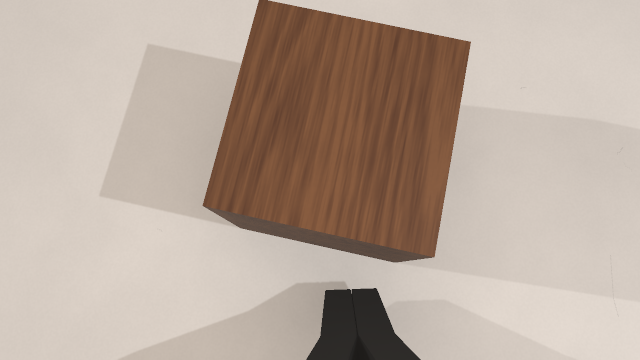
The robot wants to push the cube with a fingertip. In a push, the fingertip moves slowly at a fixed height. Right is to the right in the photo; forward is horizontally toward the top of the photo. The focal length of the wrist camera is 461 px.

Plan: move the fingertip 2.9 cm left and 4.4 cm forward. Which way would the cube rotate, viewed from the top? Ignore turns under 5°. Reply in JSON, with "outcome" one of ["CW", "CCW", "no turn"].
{"outcome": "CW"}

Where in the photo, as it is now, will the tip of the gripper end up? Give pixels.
(259, 173)

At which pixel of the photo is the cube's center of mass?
(337, 150)

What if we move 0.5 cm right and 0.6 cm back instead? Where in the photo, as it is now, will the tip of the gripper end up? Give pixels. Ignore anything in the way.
(368, 336)
